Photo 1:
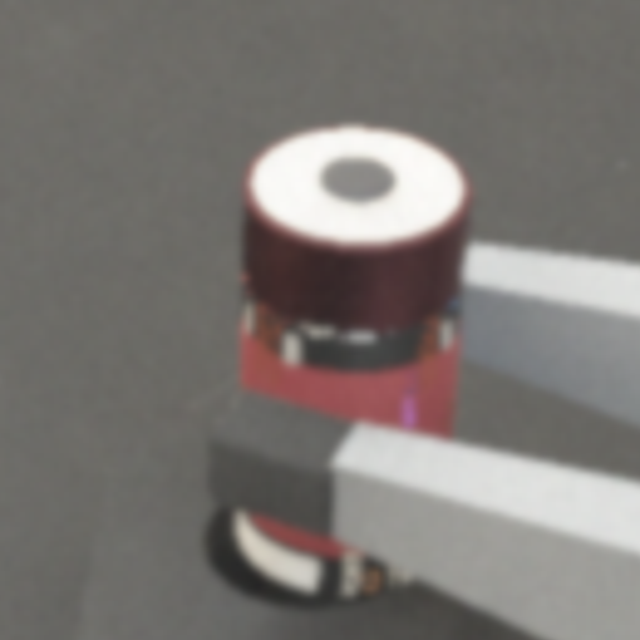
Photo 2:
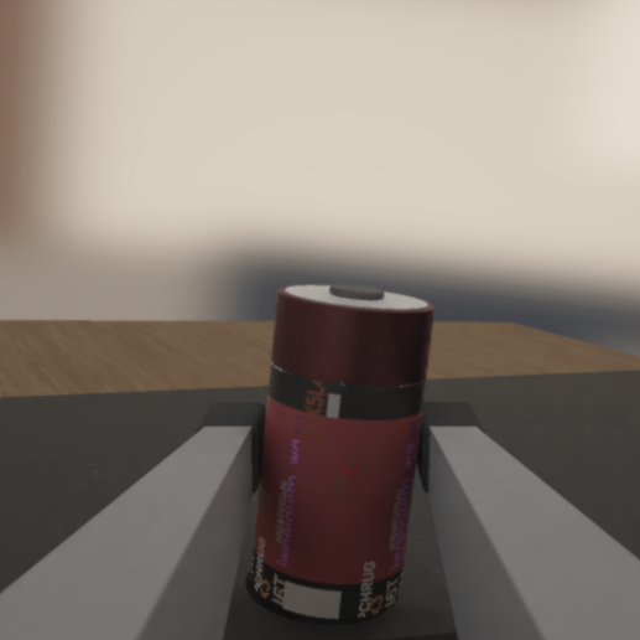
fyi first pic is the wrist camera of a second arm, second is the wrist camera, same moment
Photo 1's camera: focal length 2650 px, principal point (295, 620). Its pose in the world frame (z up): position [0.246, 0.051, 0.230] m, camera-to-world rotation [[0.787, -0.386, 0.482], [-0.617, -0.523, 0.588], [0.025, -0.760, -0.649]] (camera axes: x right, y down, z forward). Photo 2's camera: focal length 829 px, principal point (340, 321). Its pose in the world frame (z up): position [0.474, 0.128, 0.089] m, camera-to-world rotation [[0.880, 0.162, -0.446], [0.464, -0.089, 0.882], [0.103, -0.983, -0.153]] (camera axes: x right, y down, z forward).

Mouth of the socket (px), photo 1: (307, 542)
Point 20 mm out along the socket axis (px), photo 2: (331, 479)
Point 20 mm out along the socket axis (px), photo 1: (311, 414)
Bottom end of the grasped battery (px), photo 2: (325, 582)
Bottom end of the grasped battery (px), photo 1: (341, 529)
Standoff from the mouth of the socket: 3 mm
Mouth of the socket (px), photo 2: (319, 586)
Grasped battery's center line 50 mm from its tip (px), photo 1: (357, 183)
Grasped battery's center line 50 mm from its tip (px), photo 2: (356, 296)
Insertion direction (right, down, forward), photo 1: [-0.03, 0.76, 0.65]

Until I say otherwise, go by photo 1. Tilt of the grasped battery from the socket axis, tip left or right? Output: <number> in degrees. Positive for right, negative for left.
0.0
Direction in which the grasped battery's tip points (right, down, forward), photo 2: [-0.10, 0.98, 0.15]
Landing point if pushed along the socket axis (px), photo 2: (324, 598)
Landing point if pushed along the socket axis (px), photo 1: (340, 547)
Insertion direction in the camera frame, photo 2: [-0.10, 0.98, 0.15]
